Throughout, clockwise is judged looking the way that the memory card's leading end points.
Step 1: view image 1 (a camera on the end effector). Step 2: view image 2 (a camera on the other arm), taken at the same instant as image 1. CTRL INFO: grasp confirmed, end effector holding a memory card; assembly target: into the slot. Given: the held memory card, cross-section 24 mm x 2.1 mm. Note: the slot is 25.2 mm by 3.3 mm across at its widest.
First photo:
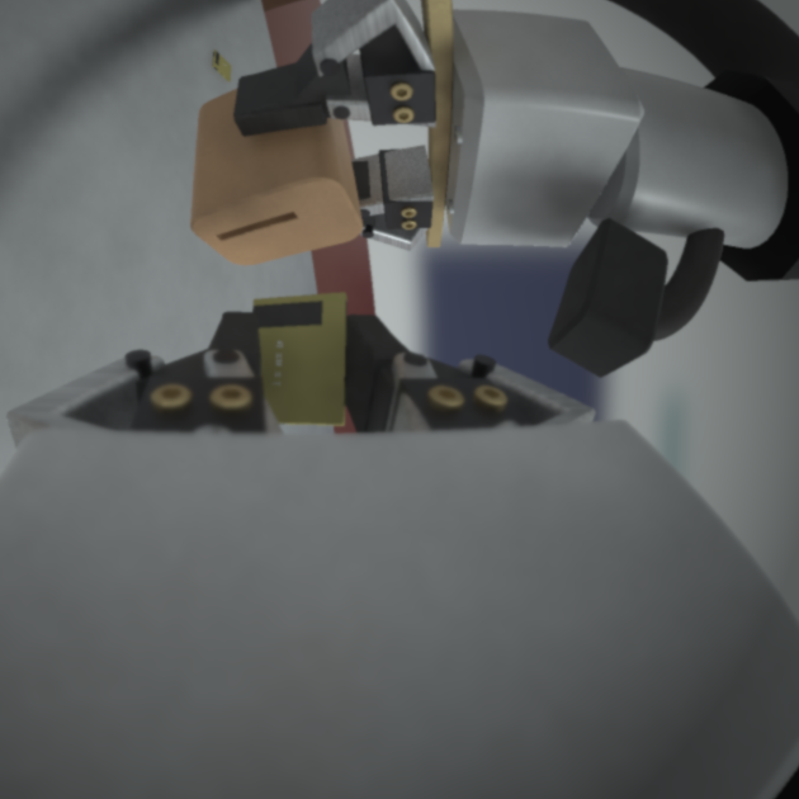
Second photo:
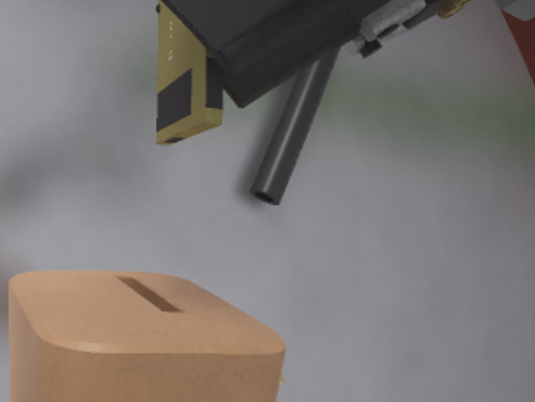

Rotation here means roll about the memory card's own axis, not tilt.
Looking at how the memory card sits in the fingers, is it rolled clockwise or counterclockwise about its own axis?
Counterclockwise
